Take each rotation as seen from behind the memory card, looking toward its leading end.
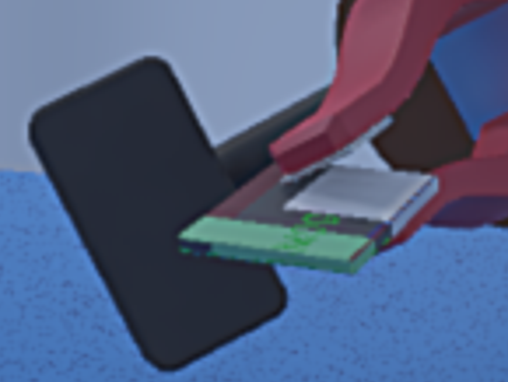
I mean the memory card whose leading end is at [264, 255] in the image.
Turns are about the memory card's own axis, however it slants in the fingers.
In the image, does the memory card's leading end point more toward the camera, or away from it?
Toward
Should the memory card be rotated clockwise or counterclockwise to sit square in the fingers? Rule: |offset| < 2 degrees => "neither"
Clockwise
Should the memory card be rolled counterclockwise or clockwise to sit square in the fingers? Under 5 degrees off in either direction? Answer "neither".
Clockwise
